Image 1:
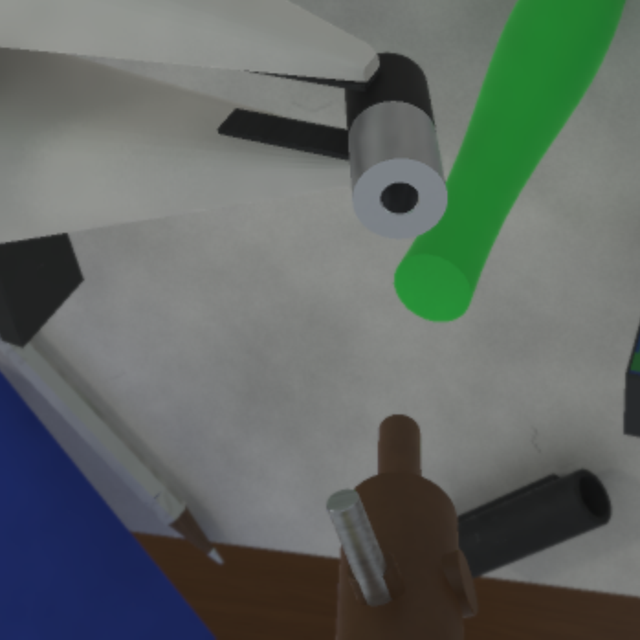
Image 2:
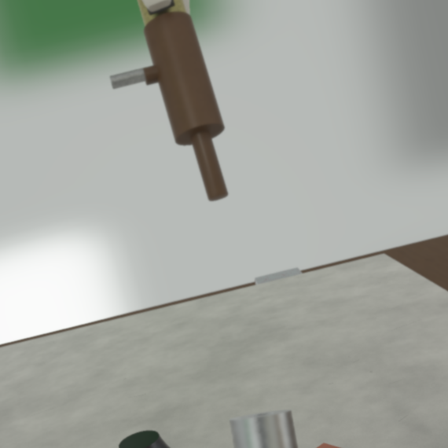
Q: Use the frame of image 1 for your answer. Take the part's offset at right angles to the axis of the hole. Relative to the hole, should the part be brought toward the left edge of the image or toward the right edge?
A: It should be brought toward the right edge.
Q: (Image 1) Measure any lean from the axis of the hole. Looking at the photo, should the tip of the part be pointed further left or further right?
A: It should be pointed further left.
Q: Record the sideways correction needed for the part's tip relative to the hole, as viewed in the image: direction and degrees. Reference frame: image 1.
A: Left, 3°
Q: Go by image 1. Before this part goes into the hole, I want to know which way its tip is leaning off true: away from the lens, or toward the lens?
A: Away from the lens
